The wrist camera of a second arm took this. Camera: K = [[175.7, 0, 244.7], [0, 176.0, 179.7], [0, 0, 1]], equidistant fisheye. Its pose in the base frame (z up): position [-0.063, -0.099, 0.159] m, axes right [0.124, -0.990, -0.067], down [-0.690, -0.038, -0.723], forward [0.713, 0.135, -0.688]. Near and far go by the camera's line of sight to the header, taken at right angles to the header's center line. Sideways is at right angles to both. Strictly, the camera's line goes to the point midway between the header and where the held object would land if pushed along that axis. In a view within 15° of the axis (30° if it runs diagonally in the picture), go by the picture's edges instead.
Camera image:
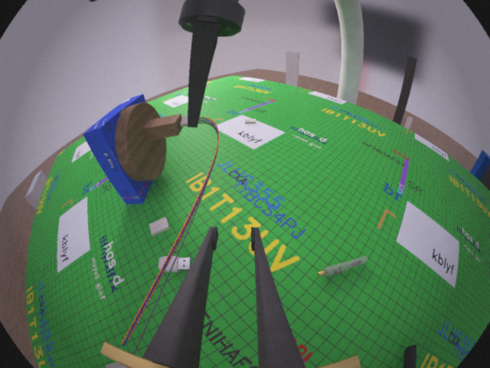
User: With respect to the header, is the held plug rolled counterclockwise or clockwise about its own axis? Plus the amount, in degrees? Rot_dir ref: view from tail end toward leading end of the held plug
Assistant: Hard to tell from this view: probably between 16° clockwise and 25° counterclockwise. I'd look again from closer, or from another side.
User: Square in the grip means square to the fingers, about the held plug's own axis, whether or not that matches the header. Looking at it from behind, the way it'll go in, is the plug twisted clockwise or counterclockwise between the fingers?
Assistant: counterclockwise
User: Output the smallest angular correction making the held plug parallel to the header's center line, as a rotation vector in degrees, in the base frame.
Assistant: [-3, 0, 4]
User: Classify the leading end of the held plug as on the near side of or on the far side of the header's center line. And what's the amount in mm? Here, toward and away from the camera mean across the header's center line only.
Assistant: Hard to tell from this view: probably between 4 mm to the near side and 11 mm to the far side. A closer look or another angle would help.
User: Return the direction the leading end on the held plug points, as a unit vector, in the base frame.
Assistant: [-0.11, 0.99, 0.05]
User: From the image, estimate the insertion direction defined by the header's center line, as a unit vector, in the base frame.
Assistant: [-0.17, 0.99, 0.00]
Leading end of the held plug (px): [181, 121]
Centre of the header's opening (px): [179, 124]
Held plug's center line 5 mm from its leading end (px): [185, 121]
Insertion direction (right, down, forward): [-1.00, 0.08, 0.01]
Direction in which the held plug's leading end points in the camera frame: [-1.00, 0.00, 0.02]
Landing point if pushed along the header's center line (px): [180, 121]
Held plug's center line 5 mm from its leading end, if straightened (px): [185, 120]
